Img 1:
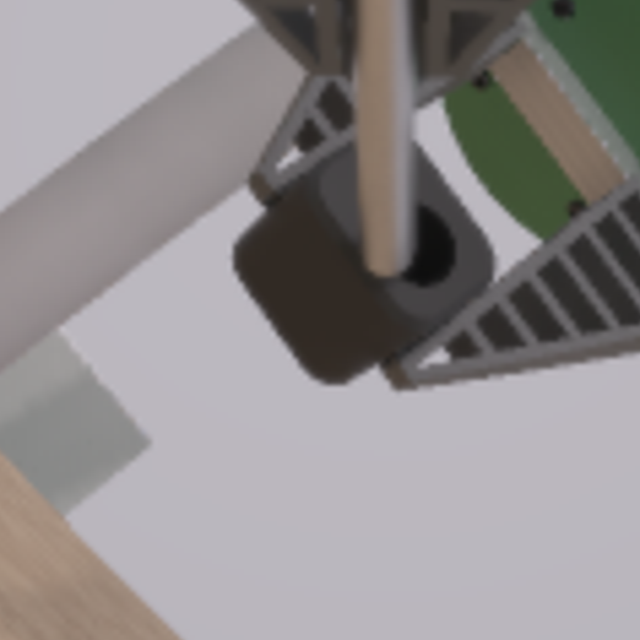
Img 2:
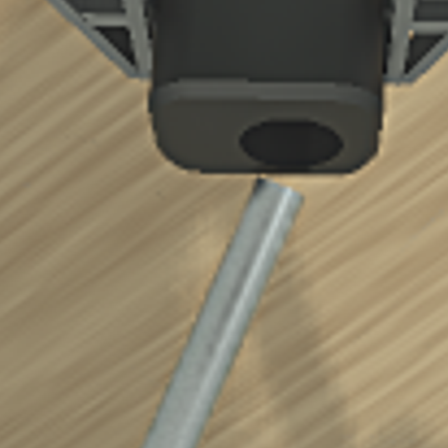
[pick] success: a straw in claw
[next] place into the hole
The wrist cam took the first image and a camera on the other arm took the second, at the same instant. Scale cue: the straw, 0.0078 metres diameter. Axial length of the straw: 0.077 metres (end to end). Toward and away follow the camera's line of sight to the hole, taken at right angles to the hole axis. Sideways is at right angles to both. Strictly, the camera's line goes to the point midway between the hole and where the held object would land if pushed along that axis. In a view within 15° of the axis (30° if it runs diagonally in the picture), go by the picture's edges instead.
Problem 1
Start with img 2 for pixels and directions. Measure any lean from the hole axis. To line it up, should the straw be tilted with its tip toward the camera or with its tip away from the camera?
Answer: Tilt it 19.5° with its tip away from the camera.

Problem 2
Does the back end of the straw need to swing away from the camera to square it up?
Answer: No

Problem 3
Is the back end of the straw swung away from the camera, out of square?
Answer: Yes

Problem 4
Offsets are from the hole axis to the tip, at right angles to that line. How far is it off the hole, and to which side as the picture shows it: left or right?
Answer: 1.2 mm to the left

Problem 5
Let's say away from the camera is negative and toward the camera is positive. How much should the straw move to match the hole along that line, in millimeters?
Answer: +7.8 mm

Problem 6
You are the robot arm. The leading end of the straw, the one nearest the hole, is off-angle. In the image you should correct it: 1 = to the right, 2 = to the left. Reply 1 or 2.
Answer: 2

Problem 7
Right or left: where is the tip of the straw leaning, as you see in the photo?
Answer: right
